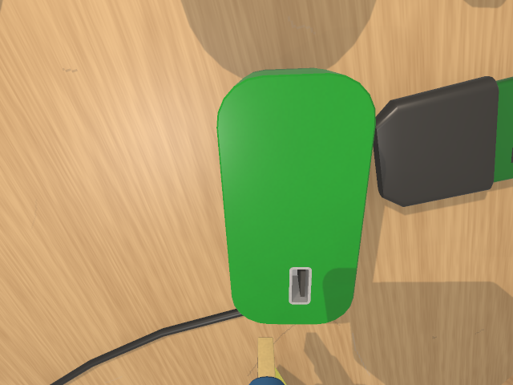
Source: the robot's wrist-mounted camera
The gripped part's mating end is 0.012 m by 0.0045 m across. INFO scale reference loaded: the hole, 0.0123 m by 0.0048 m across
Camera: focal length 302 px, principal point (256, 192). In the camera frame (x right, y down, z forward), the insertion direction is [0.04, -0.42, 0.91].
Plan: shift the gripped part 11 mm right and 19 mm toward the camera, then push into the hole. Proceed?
No. Tilt the gripped part's back end 2 deg left and 3 deg toward the camera, pivoting on its tip. Turn it 2 deg counterclockwise, as seen from its back end. Then make that move, and guide it straight in.
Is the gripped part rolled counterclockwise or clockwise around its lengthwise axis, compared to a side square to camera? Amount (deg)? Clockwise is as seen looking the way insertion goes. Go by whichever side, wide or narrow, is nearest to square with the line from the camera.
clockwise, 2 deg
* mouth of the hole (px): (300, 286)
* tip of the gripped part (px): (265, 350)
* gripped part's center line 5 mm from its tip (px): (265, 366)
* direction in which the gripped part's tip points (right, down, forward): [0.00, -0.46, 0.89]
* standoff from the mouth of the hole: 6 mm
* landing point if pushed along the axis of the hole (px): (265, 332)
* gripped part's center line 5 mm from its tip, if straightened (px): (265, 365)
